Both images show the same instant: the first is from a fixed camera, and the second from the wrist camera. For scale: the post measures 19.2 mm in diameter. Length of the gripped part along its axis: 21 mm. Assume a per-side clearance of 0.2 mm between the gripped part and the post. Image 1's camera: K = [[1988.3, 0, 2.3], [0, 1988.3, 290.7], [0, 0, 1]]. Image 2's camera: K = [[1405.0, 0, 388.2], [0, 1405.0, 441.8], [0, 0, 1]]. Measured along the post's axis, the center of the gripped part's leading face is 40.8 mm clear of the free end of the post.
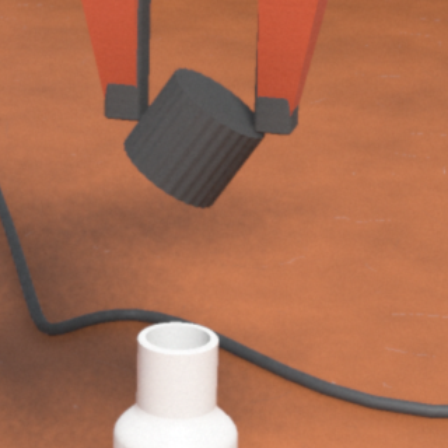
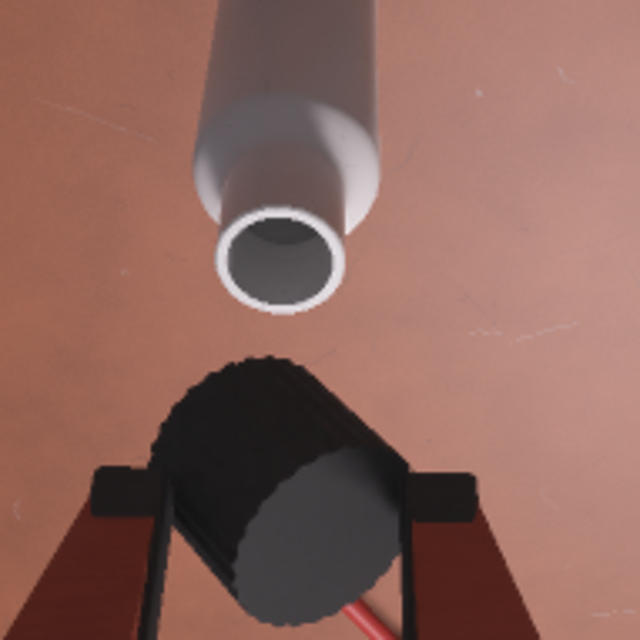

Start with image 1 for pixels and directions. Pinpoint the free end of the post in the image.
[178, 337]
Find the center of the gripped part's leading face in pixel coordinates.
[168, 172]
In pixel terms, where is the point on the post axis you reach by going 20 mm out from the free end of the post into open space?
[180, 259]
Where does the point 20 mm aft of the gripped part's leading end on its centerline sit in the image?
[218, 106]
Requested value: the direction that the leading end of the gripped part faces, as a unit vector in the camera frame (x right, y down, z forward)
[-0.53, 0.74, 0.42]
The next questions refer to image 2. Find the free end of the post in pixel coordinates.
[280, 262]
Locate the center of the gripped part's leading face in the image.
[239, 444]
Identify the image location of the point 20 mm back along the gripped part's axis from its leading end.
[324, 534]
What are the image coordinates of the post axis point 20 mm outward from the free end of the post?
[274, 346]
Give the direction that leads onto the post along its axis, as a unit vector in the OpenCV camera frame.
[-0.02, -0.67, 0.74]
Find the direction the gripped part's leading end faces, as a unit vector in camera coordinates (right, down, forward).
[-0.57, -0.52, 0.64]
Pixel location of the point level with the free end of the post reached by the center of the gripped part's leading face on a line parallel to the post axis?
[256, 258]
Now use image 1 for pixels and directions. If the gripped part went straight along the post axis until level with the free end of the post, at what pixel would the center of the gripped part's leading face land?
[164, 334]
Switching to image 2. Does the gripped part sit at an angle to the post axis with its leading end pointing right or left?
left
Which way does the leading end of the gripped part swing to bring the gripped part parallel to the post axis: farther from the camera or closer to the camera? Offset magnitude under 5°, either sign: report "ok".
closer
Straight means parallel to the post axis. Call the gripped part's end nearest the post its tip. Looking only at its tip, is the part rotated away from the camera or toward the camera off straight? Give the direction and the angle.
Away from the camera, 8°
